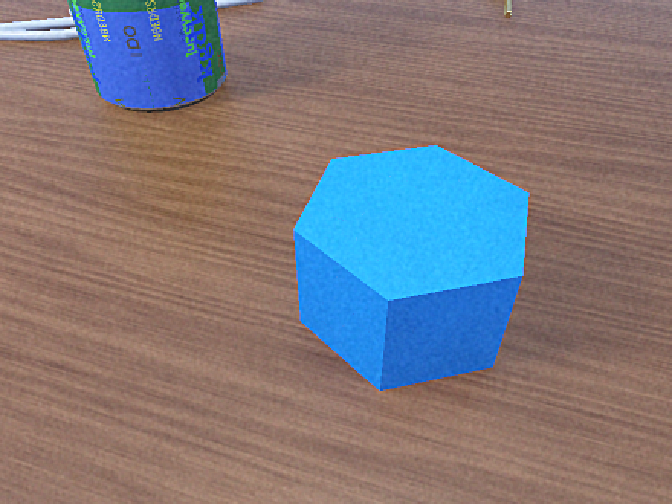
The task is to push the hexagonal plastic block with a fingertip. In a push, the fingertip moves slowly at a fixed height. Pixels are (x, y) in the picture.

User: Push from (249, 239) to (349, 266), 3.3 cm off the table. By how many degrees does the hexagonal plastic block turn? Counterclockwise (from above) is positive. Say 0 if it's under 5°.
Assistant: 15
